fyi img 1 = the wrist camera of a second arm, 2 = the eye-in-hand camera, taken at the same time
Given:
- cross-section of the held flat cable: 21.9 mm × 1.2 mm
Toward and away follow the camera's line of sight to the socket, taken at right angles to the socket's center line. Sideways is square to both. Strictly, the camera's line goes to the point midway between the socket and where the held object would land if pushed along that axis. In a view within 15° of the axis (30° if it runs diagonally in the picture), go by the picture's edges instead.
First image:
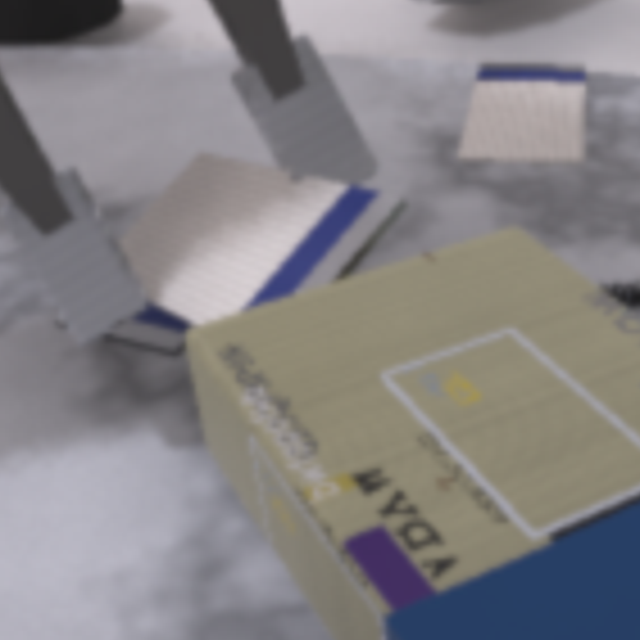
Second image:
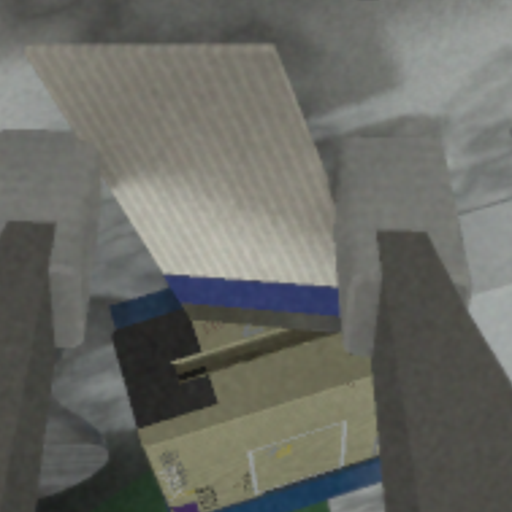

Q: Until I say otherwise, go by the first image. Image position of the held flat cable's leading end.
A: (339, 279)

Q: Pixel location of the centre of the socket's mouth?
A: (367, 336)

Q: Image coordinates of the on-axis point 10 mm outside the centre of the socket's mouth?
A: (323, 291)

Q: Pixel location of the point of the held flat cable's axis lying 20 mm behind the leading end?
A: (245, 245)

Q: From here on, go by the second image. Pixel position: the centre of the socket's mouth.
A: (272, 342)

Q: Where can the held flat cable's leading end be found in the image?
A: (287, 323)

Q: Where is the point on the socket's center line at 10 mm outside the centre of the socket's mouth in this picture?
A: (270, 311)

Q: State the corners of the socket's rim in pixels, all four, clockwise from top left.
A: (174, 363), (364, 304), (371, 320), (179, 380)

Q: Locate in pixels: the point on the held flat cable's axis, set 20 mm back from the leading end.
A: (236, 227)

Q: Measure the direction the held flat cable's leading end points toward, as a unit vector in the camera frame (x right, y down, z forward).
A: [0.31, 0.60, 0.74]

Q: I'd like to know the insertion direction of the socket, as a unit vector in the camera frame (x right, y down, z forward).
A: [0.10, 0.50, 0.86]

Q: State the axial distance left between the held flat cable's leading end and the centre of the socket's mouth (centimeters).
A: 0.90

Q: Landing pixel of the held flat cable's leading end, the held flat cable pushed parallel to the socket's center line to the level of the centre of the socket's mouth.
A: (288, 350)

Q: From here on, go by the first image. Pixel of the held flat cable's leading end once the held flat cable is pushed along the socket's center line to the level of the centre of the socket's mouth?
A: (379, 319)

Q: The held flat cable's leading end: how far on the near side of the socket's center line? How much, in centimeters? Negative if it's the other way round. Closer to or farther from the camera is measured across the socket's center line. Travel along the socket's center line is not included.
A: 0.05

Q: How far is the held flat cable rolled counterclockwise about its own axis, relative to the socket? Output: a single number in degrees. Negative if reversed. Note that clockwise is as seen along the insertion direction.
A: -29

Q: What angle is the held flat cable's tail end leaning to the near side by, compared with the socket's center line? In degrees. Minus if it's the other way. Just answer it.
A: -5

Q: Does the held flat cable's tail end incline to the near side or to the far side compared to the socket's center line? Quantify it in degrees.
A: 5 deg to the far side

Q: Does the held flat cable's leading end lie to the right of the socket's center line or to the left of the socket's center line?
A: Right

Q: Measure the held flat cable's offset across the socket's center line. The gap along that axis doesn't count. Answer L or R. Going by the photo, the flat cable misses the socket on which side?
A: R

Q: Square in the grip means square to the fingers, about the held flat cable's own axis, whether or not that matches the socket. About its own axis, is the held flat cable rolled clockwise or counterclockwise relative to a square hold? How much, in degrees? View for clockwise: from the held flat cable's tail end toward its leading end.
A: 13 deg clockwise

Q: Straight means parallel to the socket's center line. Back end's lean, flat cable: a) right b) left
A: b
